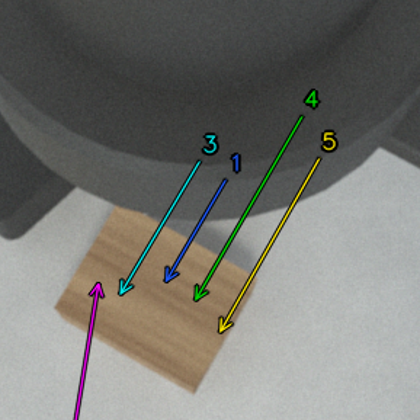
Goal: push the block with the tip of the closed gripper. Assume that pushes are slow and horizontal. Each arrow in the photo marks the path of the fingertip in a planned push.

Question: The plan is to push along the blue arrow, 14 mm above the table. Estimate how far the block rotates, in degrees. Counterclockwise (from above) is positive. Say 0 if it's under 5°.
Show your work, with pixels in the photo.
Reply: The push goes from (225, 180) to (166, 280).
In the photo, it goes mostly down.
The center of mass is at (157, 299).
The push's line passes through the center of mass.
Pushing down, through the center of mass, slides it with almost no turn.
Answer: 0
